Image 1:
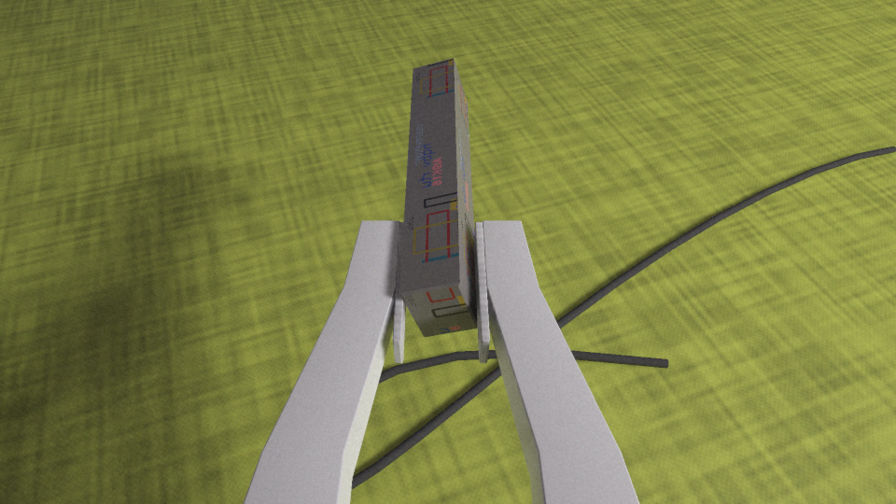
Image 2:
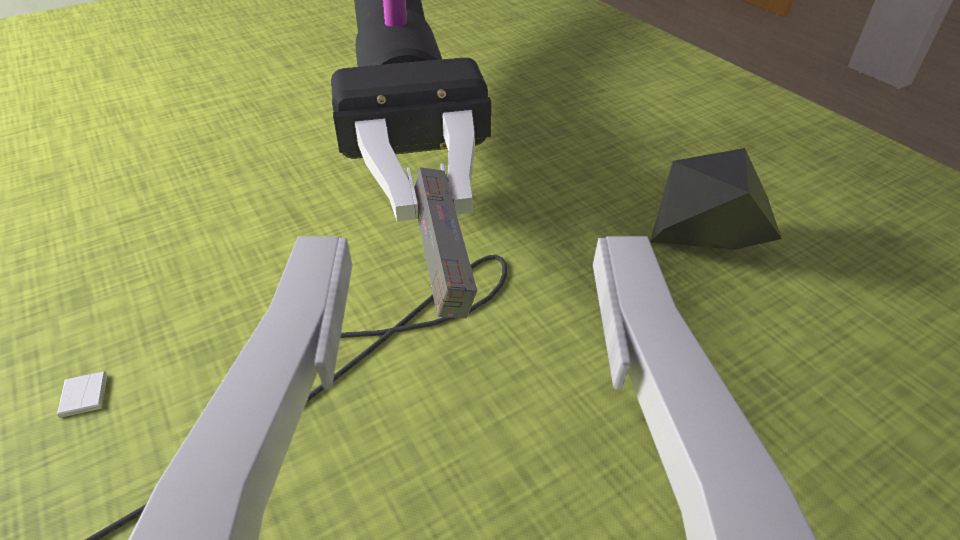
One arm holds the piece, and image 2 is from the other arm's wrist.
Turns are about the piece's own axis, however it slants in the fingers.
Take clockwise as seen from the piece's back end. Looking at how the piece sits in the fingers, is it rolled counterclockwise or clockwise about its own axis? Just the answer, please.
counterclockwise

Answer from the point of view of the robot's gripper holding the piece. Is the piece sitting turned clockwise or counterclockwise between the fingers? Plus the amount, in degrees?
counterclockwise, 16°

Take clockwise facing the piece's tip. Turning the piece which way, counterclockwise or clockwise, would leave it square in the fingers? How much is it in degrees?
counterclockwise, 16°

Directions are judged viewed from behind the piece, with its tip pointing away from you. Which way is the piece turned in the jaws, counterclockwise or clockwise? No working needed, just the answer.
counterclockwise
